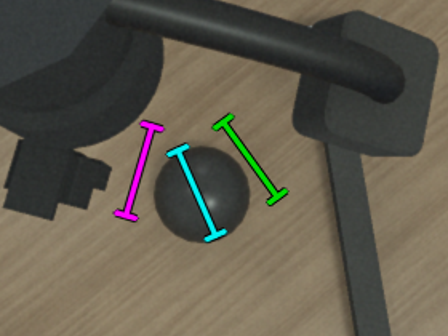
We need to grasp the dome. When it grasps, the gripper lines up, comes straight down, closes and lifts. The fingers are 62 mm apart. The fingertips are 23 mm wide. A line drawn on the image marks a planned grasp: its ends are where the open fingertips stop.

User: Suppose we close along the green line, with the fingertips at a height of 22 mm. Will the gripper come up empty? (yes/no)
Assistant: yes
